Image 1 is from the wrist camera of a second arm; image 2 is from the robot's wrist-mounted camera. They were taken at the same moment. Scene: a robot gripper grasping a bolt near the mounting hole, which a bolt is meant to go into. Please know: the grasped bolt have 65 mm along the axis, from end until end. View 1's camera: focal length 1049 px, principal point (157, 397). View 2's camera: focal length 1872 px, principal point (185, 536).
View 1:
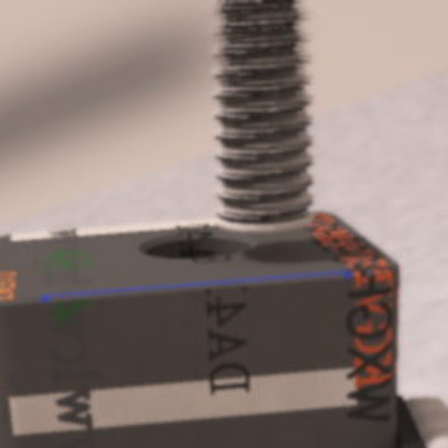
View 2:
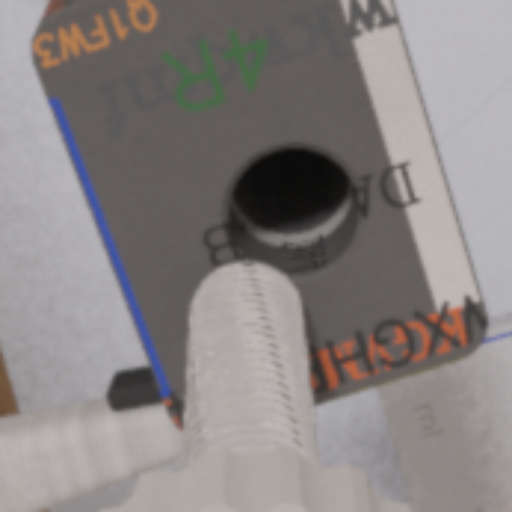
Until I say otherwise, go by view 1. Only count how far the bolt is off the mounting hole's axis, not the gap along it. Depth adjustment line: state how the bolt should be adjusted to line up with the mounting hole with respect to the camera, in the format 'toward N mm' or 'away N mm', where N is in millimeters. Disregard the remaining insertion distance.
away 6 mm
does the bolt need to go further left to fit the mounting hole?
yes
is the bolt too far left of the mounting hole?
no
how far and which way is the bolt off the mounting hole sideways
7 mm right
